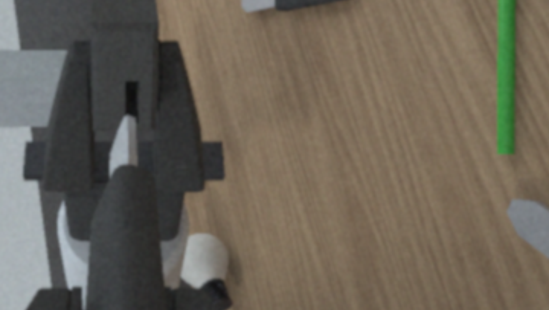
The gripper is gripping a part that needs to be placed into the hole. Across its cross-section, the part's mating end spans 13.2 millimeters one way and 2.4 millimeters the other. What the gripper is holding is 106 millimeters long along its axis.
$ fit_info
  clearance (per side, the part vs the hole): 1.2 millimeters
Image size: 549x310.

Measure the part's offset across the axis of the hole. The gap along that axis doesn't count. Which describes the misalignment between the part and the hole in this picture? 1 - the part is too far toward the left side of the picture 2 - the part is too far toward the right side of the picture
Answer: 1

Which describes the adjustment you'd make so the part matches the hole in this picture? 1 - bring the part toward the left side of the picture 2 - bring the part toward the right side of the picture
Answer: 2

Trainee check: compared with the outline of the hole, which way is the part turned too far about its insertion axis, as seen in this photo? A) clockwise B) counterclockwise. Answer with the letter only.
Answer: A

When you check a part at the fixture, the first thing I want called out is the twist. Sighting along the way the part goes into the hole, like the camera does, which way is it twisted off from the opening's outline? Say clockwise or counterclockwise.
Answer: clockwise

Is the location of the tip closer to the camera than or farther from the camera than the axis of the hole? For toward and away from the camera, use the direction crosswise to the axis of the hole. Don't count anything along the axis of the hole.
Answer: closer

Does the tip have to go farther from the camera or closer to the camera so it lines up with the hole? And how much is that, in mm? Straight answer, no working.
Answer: 4.4 mm farther

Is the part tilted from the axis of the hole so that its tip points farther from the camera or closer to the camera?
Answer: farther

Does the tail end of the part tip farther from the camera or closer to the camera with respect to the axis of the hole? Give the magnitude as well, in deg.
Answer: 5.2 degrees closer
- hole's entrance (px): [132, 102]
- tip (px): [122, 125]
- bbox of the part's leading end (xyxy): [117, 117, 127, 133]
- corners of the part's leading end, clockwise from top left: [123, 117], [127, 119], [121, 133], [117, 132]
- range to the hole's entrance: 23.0 cm
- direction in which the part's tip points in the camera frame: [-0.01, -0.47, 0.88]
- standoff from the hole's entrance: 25.0 mm
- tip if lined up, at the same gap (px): [133, 138]
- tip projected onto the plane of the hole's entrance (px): [122, 90]
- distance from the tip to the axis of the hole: 5.4 mm
